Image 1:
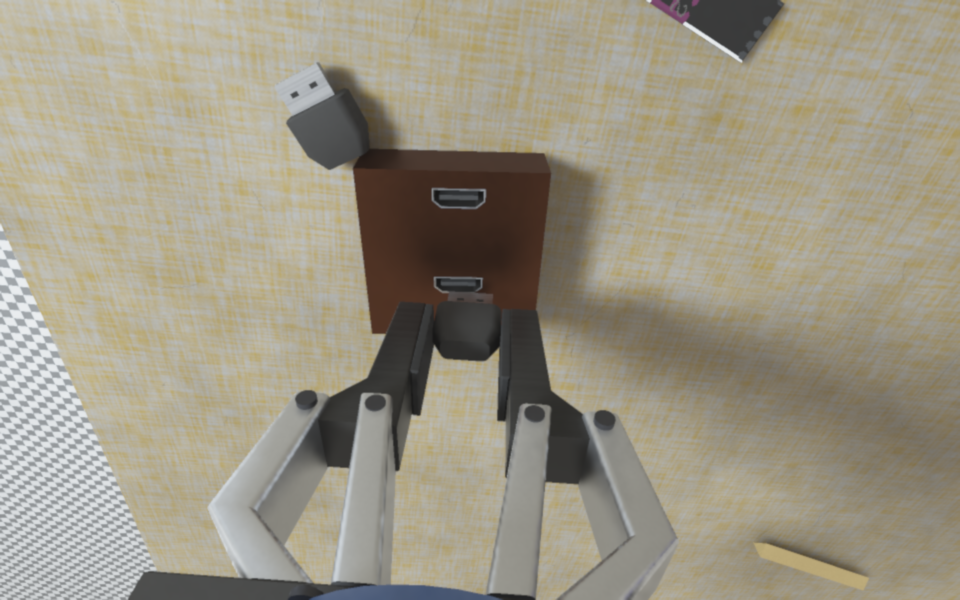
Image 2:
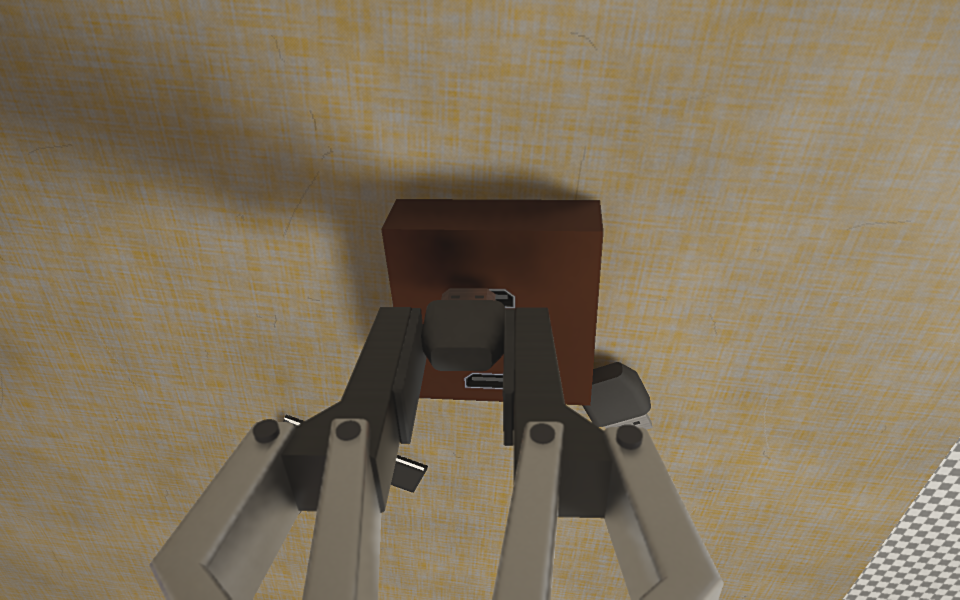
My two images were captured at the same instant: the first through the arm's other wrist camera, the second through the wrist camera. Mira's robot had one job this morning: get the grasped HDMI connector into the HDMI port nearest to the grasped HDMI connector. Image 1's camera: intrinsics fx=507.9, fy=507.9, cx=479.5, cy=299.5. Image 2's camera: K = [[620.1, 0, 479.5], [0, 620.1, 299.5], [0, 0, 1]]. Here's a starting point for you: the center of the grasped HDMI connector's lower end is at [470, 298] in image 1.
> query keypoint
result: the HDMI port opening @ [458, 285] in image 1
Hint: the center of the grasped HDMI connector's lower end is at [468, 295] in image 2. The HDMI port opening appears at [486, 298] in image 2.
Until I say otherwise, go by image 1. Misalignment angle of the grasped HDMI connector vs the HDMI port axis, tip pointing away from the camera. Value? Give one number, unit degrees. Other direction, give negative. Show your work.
If it were straight, the grasped HDMI connector would be seen about 34° from end-on
It's seen about 35° from end-on
Its tail end leans 35 - 34 = 1° farther from the camera, so its tip points closer to the camera
So: -1

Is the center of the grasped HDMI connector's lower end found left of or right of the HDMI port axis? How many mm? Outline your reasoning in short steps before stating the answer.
Tip at [470, 298], HDMI port at [458, 285]
Gap along the axis ≈ 3.0 mm
Pushed straight in, it lands at [470, 293]
Its miss has a component of 13.0 px right
Scale that way ≈ 3.07 px/mm
Offset = 13.0 / 3.07 = 4.2 mm
So: 4.2 mm right

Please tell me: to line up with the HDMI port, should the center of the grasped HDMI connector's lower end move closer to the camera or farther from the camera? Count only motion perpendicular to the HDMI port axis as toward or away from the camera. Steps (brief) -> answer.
Image 1: tip at [470, 298], HDMI port at [458, 285]
Image 2: tip at [468, 295], HDMI port at [486, 298]
Let g be the gap along the axis, d the offset away from image 1's camera, and s the offset to the right in image 1
s ≈ 4.2 mm
In image 1 it looks 4.0 mm out along the axis: 0.54 g + 0.84 d - 0.02 s = 4.0
In image 2 it looks 0.0 mm out along the axis: 0.58 g - 0.8 d + 0.14 s = 0.0
Solving: g = 3.0 mm, d = 2.9 mm
So: Closer

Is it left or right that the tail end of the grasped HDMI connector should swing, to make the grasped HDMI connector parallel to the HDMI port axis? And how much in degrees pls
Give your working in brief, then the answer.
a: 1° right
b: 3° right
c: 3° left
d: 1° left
Tip at [470, 298]
20 mm back along its center line: [466, 337]
If it were straight, that would be at [470, 337]
The difference has a component of 4.1 px left
At about 3.45 px/mm, that's 4.1 / 3.45 = 1.2 mm
Its tail end leans asin(1.2 / 20) = 3° that way, so its tip points right
So: b

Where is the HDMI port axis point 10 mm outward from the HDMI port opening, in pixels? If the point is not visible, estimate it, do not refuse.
[457, 302]

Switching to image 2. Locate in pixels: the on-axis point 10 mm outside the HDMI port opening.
[482, 320]

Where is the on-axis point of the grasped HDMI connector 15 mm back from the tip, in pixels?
[464, 329]

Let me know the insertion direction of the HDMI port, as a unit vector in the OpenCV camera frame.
[0.11, -0.57, 0.81]

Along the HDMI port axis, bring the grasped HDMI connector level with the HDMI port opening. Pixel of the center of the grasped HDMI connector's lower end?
[470, 288]
